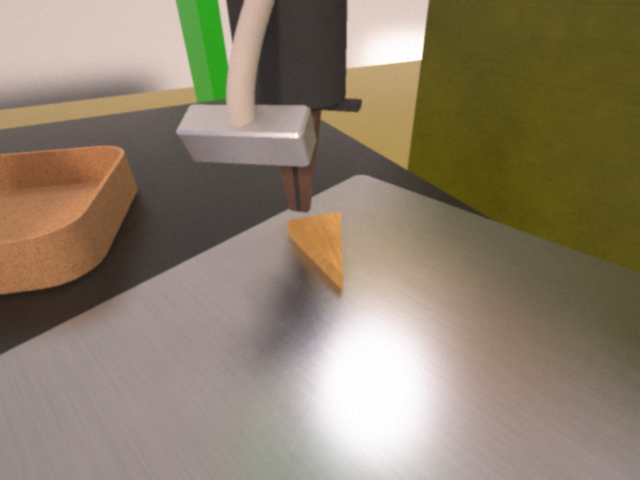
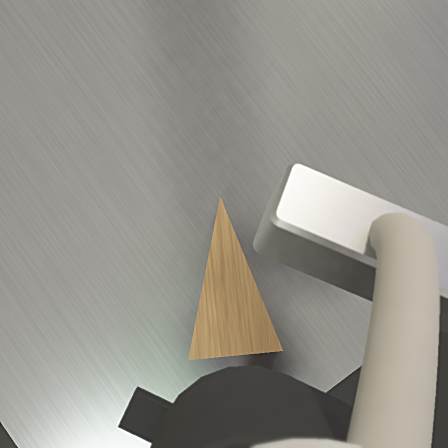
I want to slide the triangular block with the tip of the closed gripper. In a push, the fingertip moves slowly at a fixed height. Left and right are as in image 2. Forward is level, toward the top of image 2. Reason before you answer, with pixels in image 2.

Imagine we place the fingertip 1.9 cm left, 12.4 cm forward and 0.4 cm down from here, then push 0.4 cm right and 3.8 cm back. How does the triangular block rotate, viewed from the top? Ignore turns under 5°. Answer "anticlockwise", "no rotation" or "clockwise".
Center of mass: (230, 300)
Path: (213, 136) to (220, 212)
The line of the push goes through the center of mass.
That leaves almost no lever to turn it.
Answer: no rotation
